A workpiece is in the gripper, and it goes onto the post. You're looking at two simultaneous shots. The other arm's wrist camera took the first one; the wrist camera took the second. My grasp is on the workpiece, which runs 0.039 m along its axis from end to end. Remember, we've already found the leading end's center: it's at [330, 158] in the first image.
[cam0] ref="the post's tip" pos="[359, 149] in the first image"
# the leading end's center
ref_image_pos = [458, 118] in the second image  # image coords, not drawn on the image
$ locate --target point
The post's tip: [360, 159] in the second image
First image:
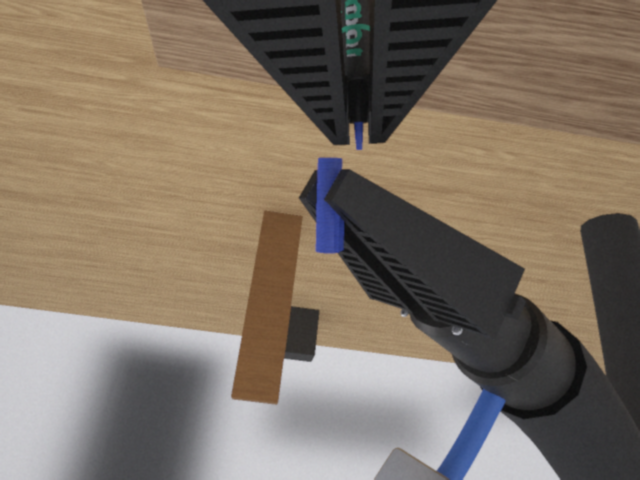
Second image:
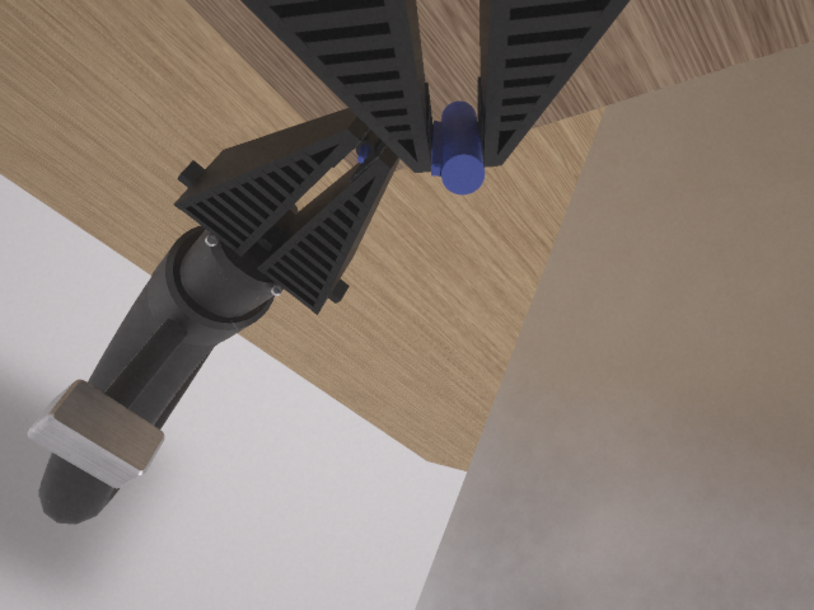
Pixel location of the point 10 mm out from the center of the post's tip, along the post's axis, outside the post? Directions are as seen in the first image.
[360, 179]
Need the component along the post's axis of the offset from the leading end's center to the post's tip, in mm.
0.5 mm
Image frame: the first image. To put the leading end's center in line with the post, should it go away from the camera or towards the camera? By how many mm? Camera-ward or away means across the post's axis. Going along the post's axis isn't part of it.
towards, 30.2 mm
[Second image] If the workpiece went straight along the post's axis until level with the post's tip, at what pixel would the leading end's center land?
[458, 117]
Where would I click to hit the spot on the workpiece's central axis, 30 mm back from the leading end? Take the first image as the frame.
[328, 231]
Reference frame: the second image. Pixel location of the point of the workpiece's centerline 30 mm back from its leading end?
[461, 160]
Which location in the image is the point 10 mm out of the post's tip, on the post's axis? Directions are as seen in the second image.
[355, 172]
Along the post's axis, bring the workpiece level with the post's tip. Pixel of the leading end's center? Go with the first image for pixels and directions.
[330, 157]
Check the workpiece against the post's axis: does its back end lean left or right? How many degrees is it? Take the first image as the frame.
left, 4°
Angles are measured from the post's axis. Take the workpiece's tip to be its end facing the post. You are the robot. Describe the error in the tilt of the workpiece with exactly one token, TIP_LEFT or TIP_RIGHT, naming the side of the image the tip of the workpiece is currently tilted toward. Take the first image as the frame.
TIP_RIGHT
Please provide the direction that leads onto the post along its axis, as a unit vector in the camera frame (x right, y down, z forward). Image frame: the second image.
[0.10, -0.56, 0.82]
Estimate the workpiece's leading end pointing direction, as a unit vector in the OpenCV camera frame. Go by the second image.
[0.05, -0.59, 0.80]
